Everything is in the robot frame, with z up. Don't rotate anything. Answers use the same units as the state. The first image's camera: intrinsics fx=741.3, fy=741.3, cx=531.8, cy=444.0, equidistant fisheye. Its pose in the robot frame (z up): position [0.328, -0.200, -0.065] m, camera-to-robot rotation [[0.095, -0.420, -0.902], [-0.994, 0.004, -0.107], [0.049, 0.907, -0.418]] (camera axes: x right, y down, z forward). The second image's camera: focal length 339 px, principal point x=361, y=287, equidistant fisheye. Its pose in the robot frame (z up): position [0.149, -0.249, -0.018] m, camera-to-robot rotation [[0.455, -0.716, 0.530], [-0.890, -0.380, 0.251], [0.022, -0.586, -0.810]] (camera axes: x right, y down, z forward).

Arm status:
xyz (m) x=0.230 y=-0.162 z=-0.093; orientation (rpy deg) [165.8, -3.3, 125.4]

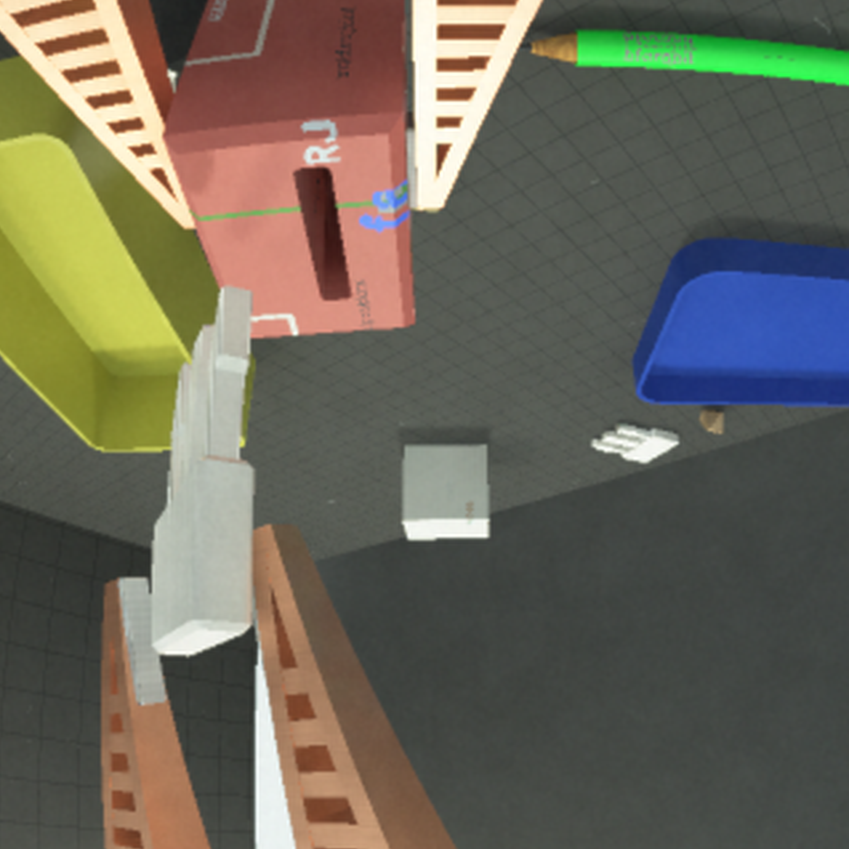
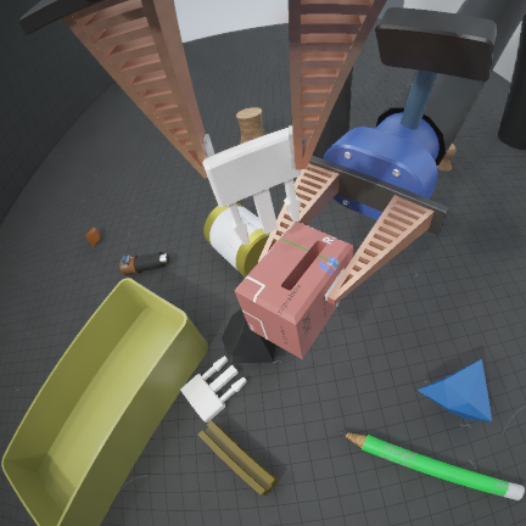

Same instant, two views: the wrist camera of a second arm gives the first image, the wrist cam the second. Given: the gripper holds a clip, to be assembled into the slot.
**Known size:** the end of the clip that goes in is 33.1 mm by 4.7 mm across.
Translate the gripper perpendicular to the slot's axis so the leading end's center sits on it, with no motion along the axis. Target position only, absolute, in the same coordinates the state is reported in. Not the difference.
x=0.231 y=-0.180 z=-0.094

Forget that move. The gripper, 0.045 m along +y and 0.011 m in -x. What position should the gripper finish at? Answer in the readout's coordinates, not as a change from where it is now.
x=0.219 y=-0.117 z=-0.093
